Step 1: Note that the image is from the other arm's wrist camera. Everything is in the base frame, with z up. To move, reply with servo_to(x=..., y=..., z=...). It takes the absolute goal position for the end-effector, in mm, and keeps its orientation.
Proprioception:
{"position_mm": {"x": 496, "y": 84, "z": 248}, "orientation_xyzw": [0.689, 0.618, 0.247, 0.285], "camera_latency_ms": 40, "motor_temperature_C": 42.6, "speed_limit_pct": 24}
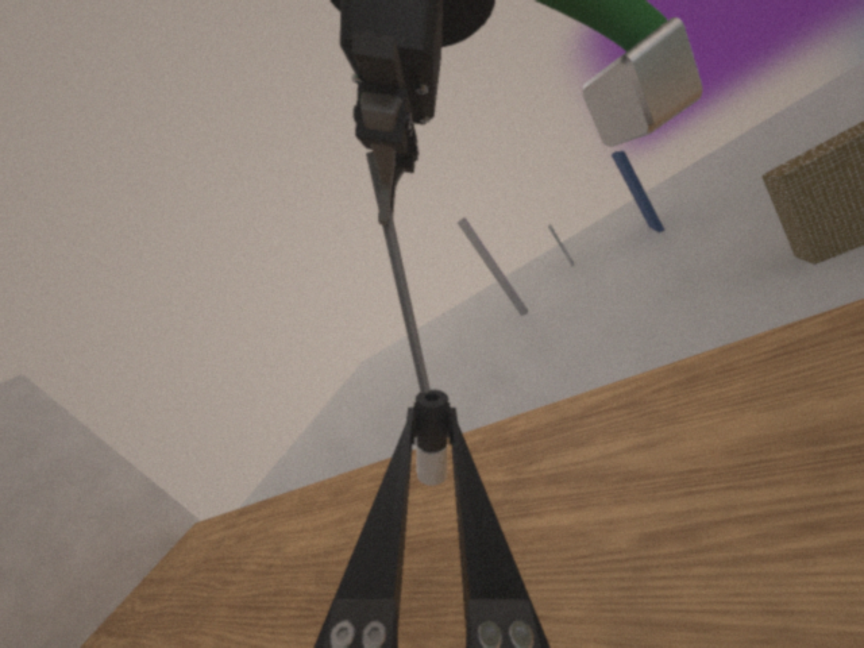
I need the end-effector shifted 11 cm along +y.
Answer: servo_to(x=496, y=194, z=248)
